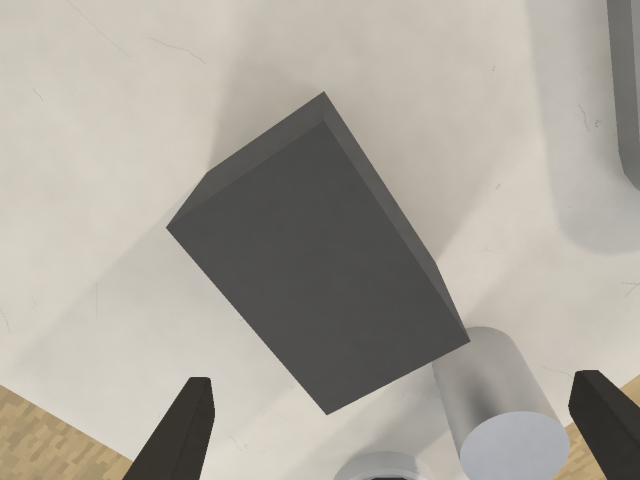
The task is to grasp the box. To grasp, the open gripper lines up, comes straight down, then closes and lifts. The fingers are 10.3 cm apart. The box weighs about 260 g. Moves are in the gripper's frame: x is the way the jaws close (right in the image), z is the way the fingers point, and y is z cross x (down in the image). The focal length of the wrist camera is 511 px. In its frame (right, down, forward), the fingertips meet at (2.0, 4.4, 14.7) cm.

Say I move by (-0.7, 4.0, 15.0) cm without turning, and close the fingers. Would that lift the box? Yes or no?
No
